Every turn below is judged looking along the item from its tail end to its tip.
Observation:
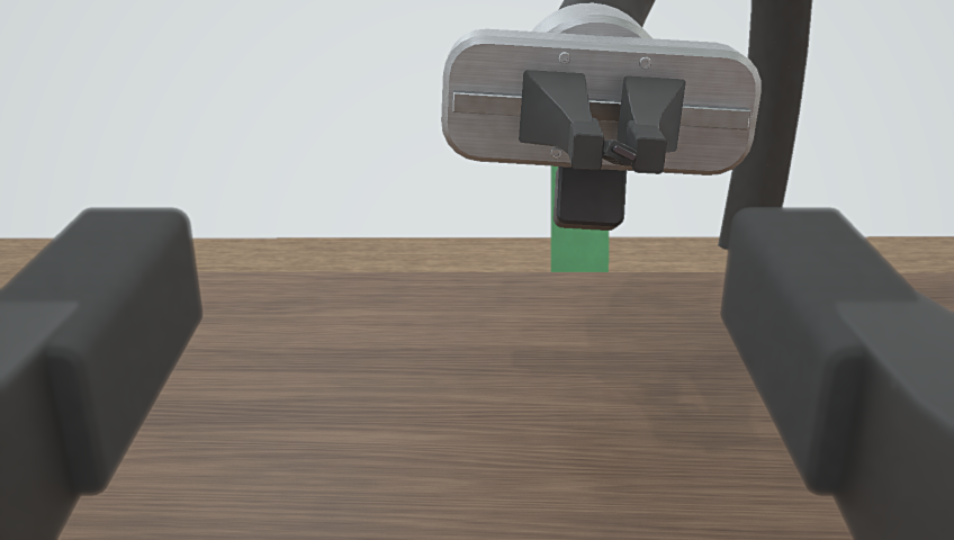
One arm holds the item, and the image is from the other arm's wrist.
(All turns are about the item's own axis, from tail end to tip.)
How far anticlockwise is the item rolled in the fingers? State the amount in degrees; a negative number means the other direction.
23
